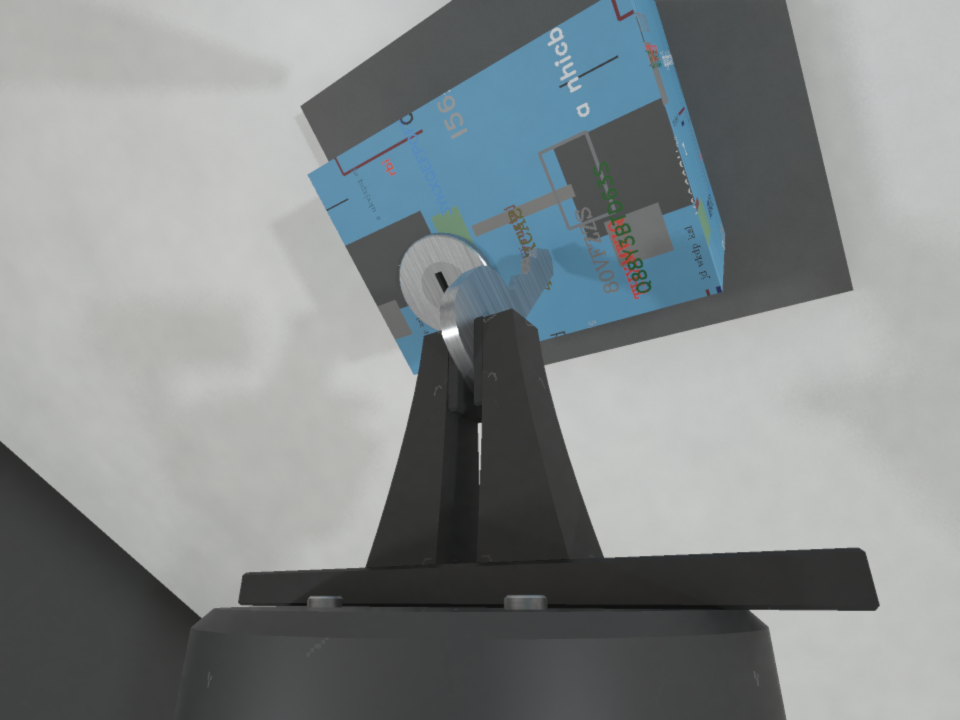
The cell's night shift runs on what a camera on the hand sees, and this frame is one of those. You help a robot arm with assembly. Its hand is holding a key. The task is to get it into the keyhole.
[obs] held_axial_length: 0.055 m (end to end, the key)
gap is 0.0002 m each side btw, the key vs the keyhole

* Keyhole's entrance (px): x=444, y=287
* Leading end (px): x=545, y=255
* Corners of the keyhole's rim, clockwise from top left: x=434, y=273, x=441, y=270, x=455, y=300, x=448, y=302
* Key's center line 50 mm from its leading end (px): x=476, y=353
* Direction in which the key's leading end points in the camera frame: [0.35, -0.51, 0.78]
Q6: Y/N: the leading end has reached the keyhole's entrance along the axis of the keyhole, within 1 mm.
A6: Yes
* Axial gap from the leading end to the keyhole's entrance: 0.2 mm
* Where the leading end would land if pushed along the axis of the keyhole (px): x=546, y=254
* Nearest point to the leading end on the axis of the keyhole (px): x=444, y=287
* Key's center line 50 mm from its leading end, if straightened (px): x=470, y=339
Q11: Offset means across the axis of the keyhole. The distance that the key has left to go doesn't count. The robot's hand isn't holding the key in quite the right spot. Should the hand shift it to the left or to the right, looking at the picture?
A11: It should shift it to the left.
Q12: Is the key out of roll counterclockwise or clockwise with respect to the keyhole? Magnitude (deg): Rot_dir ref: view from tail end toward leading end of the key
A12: 0 deg
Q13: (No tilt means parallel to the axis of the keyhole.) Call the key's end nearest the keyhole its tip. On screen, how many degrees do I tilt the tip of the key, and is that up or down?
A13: 3°, down
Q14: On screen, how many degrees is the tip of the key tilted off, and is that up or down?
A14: 3°, up
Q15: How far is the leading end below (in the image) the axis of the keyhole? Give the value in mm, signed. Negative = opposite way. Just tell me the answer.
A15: -13.3
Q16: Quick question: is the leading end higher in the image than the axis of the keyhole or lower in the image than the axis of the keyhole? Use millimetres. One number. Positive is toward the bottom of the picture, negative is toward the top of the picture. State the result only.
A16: -13.3
